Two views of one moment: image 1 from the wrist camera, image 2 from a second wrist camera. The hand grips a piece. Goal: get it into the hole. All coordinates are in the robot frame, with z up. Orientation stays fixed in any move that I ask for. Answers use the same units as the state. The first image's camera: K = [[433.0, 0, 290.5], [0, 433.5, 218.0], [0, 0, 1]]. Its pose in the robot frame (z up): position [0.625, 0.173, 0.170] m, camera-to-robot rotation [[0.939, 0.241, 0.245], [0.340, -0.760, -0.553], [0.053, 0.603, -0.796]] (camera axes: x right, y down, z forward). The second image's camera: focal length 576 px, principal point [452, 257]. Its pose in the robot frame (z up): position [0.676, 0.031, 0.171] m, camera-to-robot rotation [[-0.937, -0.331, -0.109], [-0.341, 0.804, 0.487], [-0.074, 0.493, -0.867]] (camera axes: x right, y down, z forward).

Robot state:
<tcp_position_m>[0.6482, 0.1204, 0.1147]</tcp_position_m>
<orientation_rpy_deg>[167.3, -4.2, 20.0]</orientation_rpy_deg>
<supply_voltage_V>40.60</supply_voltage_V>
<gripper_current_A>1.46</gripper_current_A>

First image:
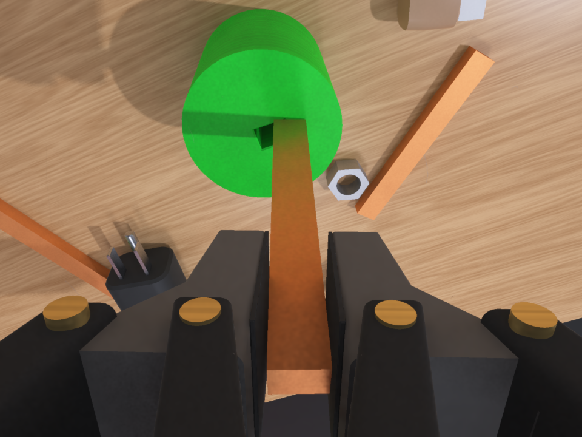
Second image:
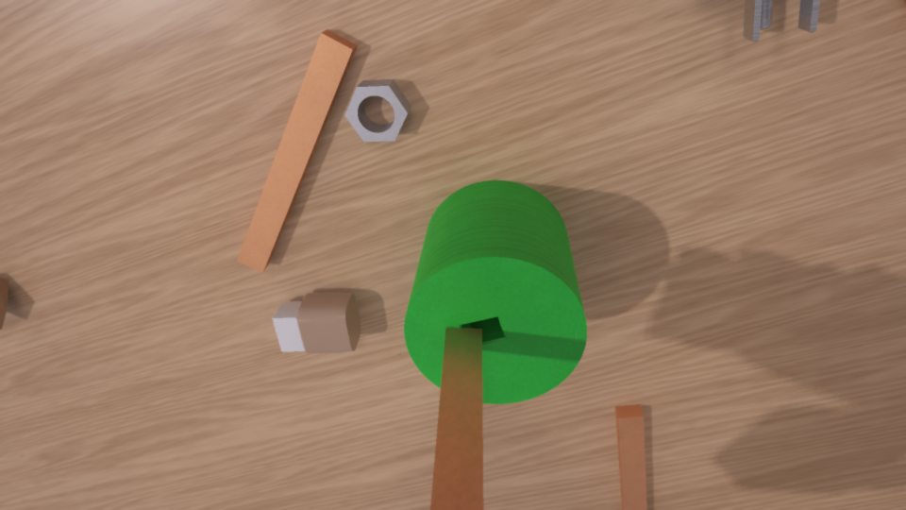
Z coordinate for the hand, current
0.1147
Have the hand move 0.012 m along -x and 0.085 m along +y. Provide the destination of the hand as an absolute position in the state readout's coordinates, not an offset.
[0.6362, 0.2054, 0.1147]
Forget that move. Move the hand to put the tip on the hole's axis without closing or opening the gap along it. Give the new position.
[0.6441, 0.1169, 0.1147]
